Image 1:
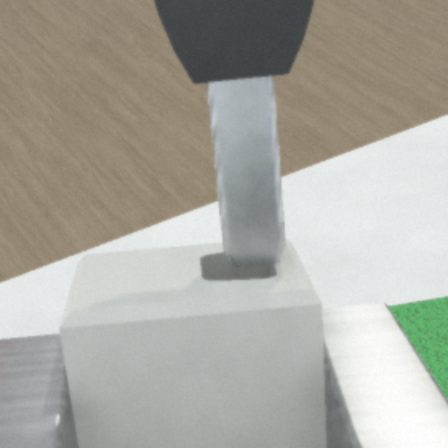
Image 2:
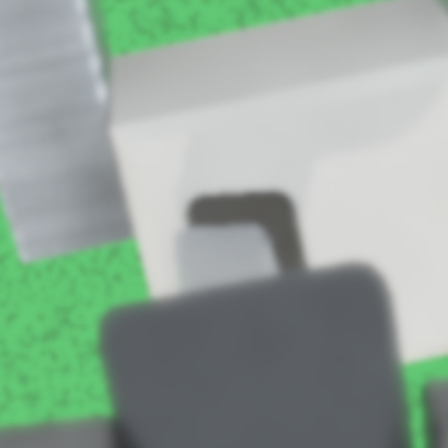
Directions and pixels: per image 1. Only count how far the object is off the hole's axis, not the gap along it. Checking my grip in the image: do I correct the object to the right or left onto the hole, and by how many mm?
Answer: Left, 2.1 mm
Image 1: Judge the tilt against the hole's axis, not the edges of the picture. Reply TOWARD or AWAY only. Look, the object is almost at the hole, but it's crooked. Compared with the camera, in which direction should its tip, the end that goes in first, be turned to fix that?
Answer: AWAY
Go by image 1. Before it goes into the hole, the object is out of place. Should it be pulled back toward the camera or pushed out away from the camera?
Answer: Pulled back
